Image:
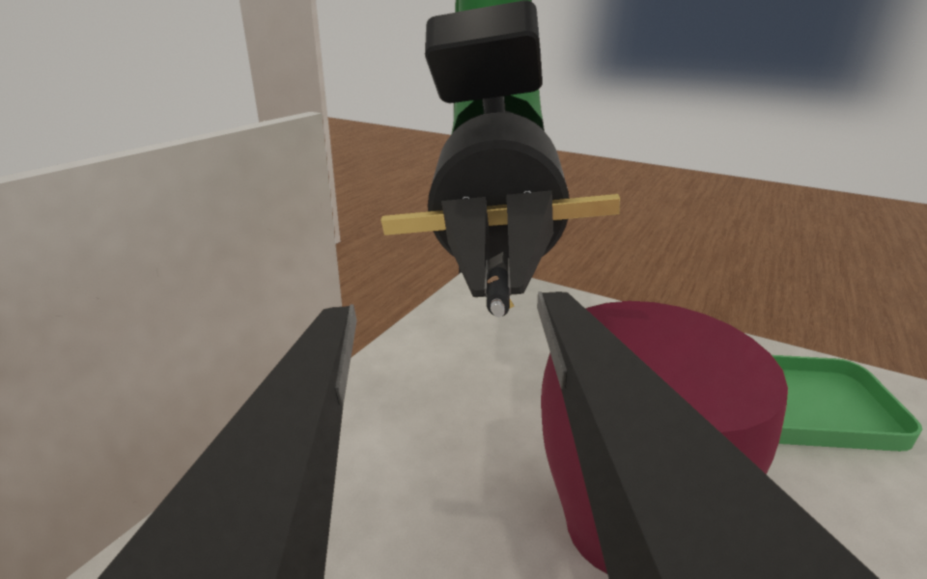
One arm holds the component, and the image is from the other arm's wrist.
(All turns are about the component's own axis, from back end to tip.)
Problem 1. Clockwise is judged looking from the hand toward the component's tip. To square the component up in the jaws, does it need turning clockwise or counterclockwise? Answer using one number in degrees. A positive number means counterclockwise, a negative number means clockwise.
25
